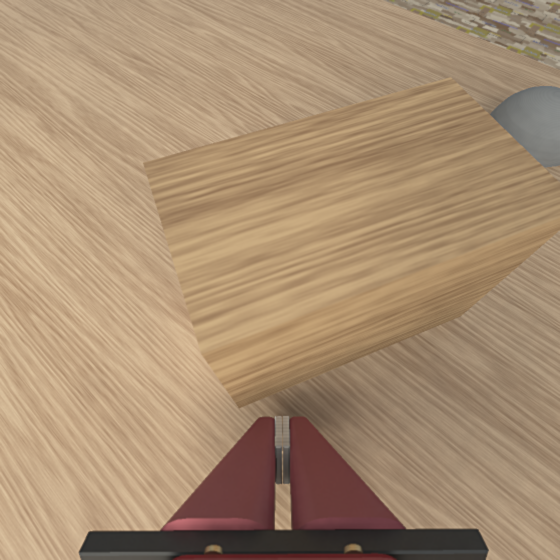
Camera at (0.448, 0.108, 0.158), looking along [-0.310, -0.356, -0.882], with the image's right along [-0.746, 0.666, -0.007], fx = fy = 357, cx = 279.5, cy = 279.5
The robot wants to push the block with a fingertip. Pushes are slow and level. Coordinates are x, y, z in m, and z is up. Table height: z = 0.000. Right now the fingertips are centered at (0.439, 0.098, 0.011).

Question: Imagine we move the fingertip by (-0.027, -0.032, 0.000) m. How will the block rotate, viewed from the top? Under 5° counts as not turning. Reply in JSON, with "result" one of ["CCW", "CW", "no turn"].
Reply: {"result": "CW"}

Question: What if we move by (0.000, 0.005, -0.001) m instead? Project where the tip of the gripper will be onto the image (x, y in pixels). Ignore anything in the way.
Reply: (291, 444)
